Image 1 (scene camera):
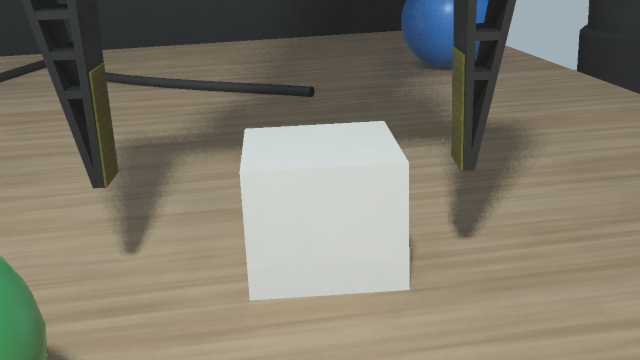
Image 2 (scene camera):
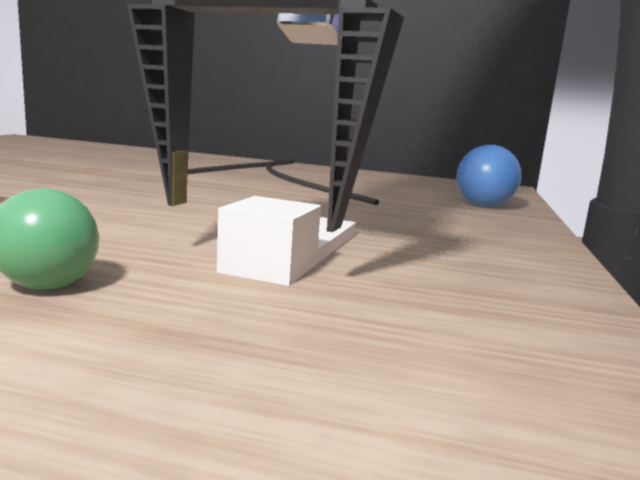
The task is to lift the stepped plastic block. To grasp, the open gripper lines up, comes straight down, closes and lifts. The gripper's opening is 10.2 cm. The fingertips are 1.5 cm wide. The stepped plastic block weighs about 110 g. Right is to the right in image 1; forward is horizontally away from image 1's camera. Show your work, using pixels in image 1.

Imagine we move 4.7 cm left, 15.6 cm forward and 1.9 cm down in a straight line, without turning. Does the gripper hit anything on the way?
Path of the gripper's tip: (284, 171) to (206, 115)
Height above the table: 3.2 cm to 1.3 cm
Nothing is in the way.
Answer: No
